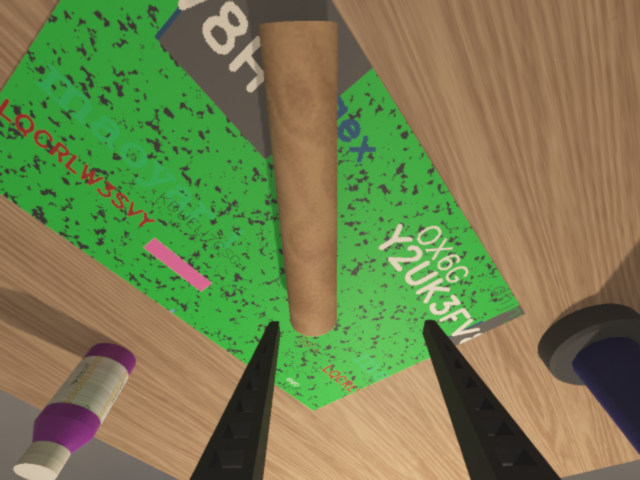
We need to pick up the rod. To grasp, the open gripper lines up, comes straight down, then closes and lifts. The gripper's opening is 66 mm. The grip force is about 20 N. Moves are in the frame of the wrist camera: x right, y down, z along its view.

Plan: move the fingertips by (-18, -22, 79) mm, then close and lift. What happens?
It's held firmly, and lifts cleanly.

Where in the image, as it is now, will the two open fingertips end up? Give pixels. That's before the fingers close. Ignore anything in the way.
(269, 264) and (361, 264)

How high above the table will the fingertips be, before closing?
21 mm
